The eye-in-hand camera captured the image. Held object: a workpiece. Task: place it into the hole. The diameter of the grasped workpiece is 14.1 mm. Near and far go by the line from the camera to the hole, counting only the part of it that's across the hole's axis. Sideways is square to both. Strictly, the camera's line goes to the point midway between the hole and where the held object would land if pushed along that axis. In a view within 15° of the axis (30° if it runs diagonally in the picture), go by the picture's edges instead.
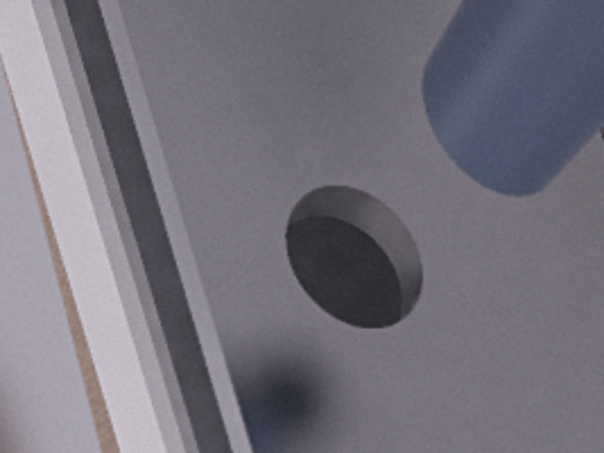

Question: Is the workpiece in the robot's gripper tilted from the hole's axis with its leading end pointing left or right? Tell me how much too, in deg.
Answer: 0°
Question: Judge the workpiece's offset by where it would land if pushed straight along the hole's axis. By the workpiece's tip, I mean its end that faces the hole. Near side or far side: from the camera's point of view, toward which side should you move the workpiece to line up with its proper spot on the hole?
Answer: Far side
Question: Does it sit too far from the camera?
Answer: No.
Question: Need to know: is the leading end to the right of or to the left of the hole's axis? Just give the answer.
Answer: right
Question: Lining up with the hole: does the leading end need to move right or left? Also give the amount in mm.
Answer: 3.1 mm left
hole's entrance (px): (356, 257)
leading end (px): (495, 116)
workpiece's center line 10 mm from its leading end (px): (566, 19)
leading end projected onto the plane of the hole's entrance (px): (366, 292)
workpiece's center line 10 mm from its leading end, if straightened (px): (566, 20)
